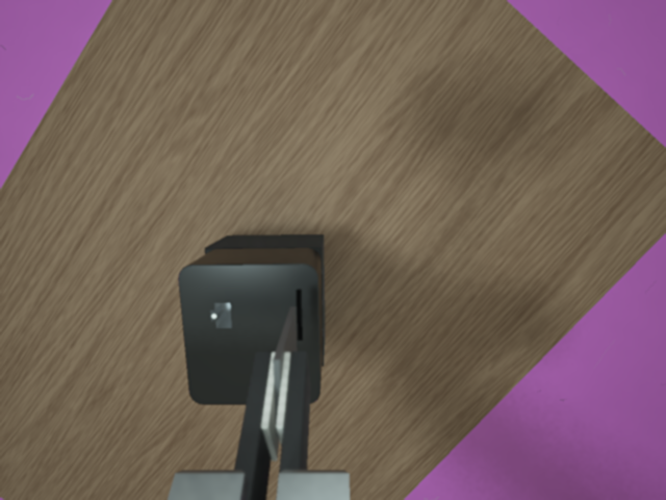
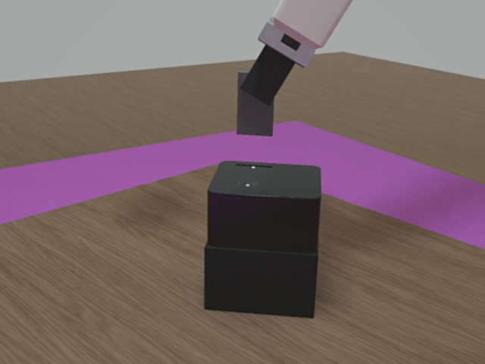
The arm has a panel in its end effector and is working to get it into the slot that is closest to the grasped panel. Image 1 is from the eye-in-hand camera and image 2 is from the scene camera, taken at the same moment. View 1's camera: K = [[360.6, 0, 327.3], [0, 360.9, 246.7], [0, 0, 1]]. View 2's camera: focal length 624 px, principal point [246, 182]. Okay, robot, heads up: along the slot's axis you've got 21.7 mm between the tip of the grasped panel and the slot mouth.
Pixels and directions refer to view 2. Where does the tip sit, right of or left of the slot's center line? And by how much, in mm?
0 mm
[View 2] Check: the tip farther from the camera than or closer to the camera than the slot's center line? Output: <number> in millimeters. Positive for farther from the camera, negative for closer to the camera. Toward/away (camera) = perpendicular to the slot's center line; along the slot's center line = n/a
0
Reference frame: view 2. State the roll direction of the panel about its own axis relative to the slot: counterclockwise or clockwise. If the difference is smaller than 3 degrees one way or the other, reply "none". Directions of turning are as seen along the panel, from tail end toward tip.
none
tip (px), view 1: [293, 335]
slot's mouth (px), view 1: [299, 315]
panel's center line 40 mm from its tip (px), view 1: [279, 395]
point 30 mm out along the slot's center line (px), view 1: [292, 345]
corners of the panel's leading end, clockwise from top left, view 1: [290, 306], [295, 306], [297, 363], [292, 363]
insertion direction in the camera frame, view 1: [0.01, -0.19, 0.98]
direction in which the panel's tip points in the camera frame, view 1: [0.02, -0.19, 0.98]
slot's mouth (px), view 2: [253, 165]
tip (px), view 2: [254, 135]
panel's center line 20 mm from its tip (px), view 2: [255, 105]
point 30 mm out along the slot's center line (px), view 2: [255, 123]
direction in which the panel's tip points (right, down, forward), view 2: [-0.03, 0.94, 0.34]
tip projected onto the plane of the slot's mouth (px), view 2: [253, 165]
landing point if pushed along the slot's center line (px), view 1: [299, 314]
